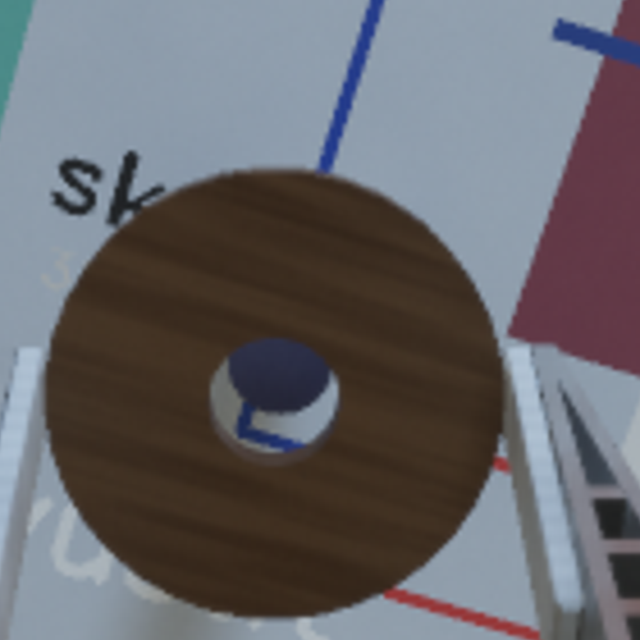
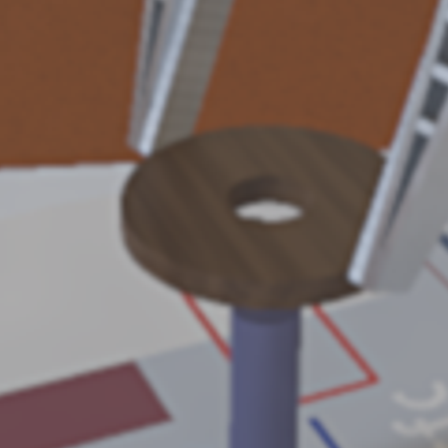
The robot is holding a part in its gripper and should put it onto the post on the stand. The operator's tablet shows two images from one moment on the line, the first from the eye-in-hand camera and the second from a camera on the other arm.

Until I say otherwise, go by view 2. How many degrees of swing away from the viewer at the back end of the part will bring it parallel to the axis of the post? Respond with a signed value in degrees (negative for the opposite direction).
0

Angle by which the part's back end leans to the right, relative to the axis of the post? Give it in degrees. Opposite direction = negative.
0
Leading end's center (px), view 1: (274, 390)
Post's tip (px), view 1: (280, 363)
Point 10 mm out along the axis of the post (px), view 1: (281, 384)
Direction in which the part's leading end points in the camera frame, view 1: [0.00, -0.24, 0.97]
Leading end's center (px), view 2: (268, 226)
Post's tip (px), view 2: (266, 303)
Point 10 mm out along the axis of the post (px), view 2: (267, 248)
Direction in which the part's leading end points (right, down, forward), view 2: [-0.01, 0.86, 0.51]
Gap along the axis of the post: 14.3 mm
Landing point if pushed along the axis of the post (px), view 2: (267, 306)
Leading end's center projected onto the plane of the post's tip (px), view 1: (274, 360)

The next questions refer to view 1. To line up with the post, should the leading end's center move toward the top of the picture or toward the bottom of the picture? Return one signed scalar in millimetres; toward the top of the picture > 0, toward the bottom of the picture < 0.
-0.3
